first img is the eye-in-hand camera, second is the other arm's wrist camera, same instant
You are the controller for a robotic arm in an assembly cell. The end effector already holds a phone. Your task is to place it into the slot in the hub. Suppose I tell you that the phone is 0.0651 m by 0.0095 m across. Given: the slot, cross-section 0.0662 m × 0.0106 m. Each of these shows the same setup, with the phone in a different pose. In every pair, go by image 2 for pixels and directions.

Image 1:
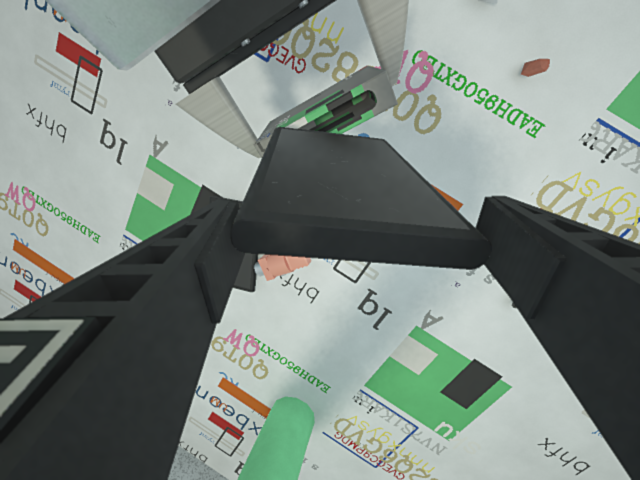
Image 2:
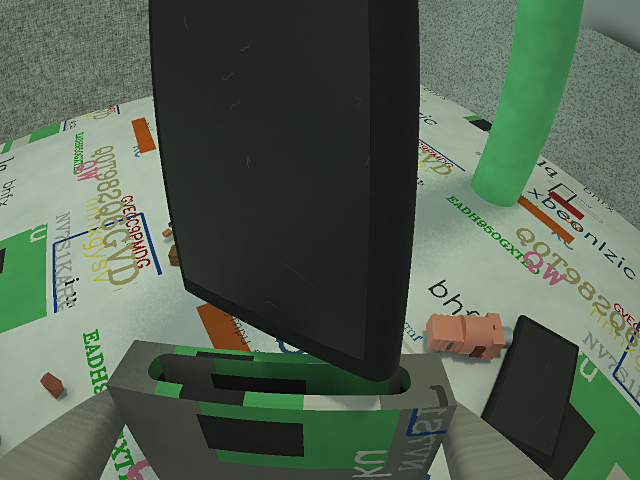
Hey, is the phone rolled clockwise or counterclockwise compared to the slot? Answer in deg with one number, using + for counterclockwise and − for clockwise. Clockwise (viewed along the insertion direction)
-34
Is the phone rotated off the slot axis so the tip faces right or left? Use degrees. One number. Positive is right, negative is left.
2
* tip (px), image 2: (271, 320)
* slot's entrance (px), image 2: (274, 377)
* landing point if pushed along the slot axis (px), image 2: (274, 355)

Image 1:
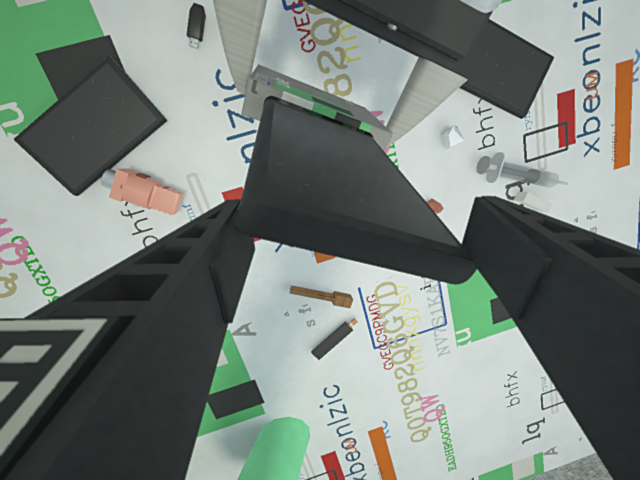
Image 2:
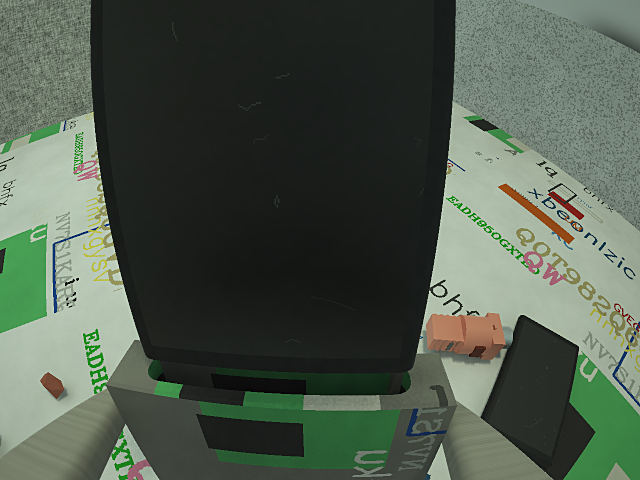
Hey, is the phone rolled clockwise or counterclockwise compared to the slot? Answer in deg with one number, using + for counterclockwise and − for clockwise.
0
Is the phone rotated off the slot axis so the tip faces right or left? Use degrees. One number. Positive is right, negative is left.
0
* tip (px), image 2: (273, 358)
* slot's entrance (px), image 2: (274, 377)
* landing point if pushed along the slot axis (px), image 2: (275, 376)

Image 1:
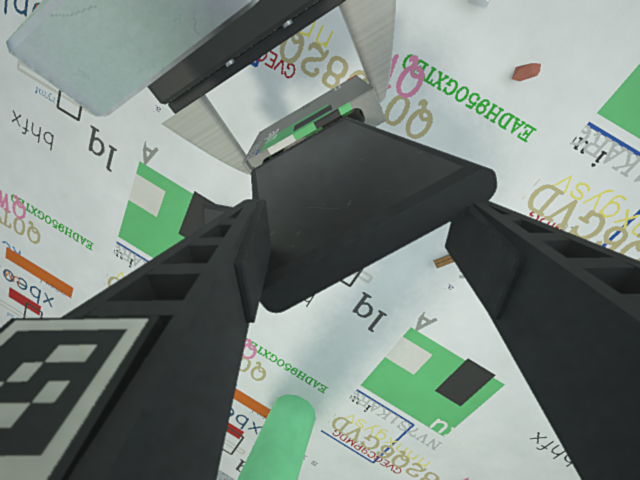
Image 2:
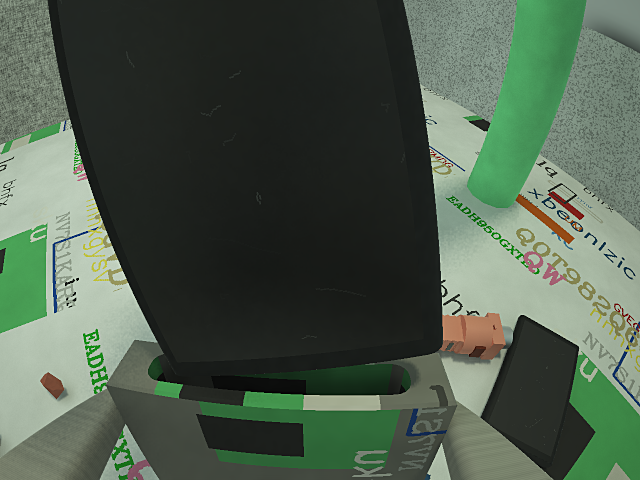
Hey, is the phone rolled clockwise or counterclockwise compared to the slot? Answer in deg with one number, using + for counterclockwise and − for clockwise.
-3
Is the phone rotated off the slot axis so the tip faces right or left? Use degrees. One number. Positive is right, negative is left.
12
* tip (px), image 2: (298, 358)
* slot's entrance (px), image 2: (274, 377)
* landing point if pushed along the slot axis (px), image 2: (298, 379)

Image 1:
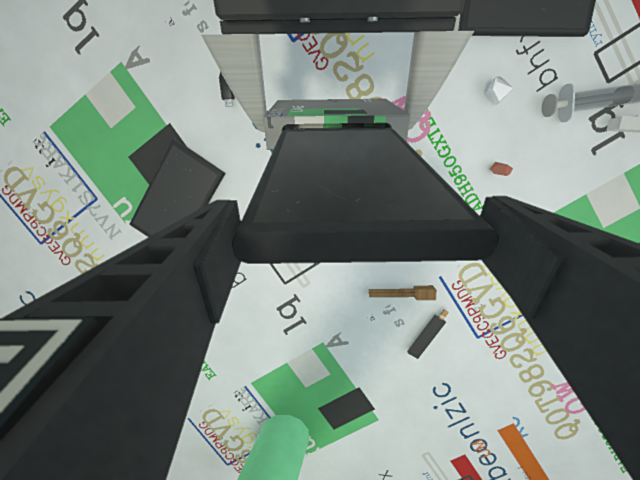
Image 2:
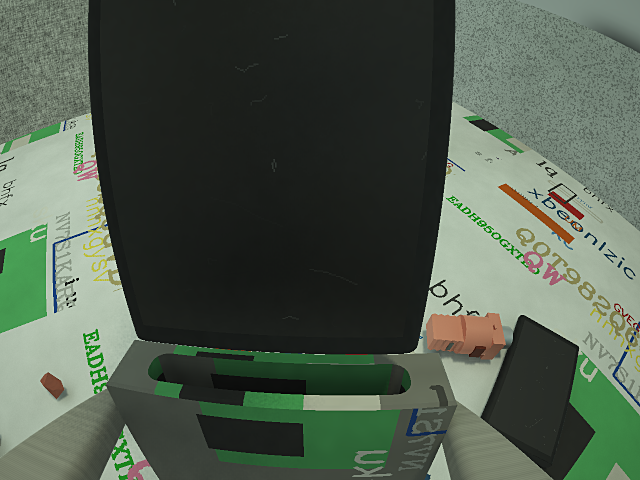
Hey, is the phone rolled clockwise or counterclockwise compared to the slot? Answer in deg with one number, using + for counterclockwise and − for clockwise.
0
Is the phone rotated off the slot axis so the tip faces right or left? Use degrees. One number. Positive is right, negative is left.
0
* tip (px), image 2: (270, 339)
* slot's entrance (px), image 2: (274, 377)
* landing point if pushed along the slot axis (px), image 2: (274, 377)

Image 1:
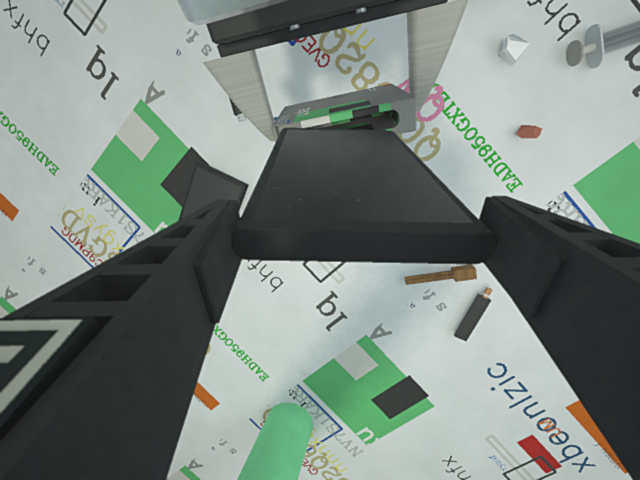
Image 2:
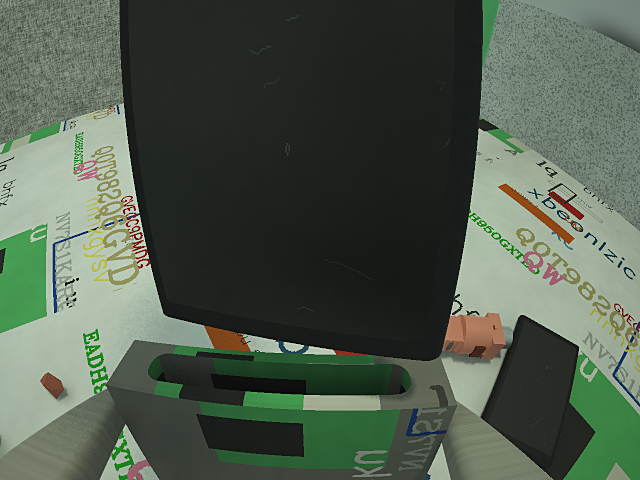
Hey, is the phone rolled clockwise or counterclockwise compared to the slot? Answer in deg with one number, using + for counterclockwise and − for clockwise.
-13
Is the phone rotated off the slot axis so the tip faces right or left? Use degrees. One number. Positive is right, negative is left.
1
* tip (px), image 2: (289, 328)
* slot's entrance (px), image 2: (274, 377)
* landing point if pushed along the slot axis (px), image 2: (291, 376)

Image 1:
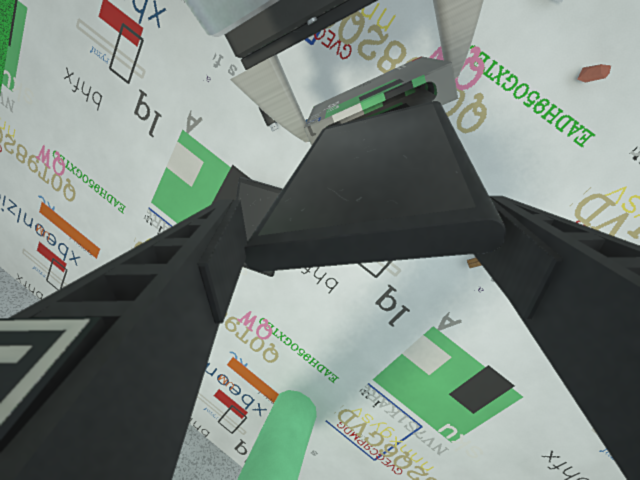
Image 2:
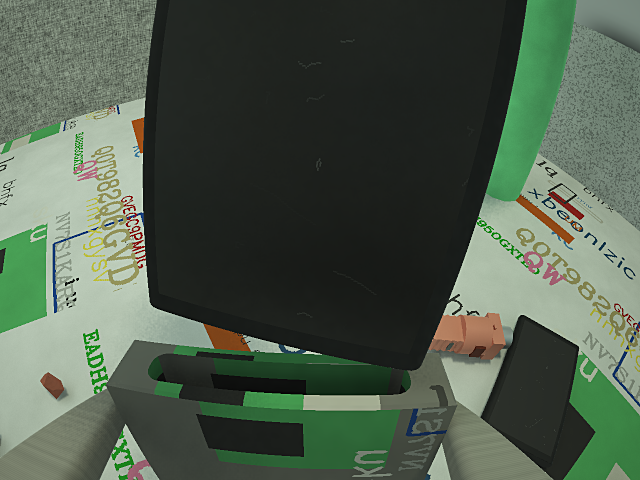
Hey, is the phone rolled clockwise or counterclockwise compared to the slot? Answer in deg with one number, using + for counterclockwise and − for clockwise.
-8
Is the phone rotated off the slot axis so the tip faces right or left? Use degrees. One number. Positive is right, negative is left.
-8
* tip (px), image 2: (280, 330)
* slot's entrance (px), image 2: (274, 377)
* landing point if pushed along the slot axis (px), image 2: (283, 371)
